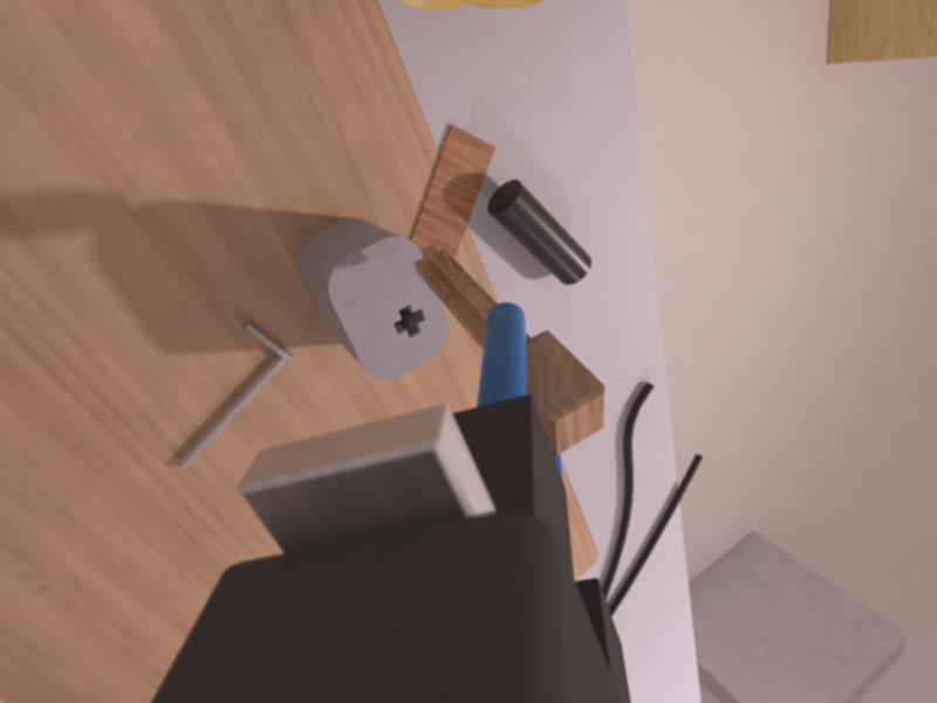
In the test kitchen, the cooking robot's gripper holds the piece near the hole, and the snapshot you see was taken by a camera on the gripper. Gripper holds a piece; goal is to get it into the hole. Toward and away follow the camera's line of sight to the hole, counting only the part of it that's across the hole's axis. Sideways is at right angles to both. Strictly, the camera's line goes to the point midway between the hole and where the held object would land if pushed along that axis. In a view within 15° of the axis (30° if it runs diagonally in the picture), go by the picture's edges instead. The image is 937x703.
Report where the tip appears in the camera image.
[429, 259]
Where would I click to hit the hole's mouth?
[409, 321]
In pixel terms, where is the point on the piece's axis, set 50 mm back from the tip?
[506, 343]
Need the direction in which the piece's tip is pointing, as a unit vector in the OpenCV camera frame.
[-0.48, -0.58, 0.65]
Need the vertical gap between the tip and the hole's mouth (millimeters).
14.4 mm
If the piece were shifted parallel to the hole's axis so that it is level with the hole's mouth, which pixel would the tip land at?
[412, 251]
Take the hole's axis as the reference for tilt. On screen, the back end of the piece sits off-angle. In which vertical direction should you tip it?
Up
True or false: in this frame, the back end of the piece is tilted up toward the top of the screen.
False
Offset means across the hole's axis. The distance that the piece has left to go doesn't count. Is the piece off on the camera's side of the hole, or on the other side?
the camera's side
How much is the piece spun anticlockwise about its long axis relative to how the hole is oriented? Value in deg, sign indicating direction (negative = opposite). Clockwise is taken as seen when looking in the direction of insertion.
0
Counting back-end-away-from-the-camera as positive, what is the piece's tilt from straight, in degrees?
11 degrees
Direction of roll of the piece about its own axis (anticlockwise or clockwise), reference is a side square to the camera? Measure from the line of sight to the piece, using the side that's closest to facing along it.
clockwise
